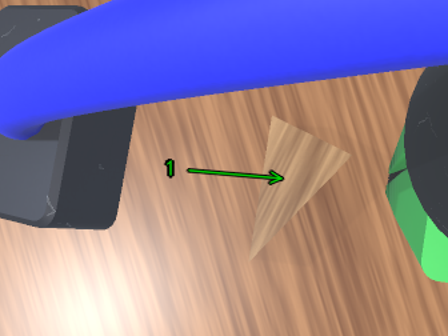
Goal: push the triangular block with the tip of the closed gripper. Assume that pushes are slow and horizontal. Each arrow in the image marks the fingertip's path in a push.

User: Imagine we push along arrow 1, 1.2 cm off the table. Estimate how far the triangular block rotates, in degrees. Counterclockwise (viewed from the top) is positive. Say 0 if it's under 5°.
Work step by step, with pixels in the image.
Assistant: The push goes from (188, 170) to (281, 178).
In the image, it goes mostly right.
The center of mass is at (289, 179).
The push's line passes through the center of mass.
Pushing right, through the center of mass, slides it with almost no turn.
Answer: 0
